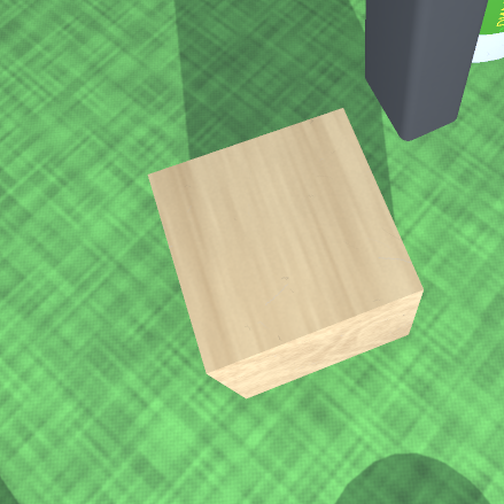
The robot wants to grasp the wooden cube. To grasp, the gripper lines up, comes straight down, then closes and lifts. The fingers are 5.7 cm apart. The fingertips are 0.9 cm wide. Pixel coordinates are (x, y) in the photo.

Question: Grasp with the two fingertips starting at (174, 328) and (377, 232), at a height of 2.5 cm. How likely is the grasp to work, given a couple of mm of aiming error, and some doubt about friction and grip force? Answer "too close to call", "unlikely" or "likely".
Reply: too close to call
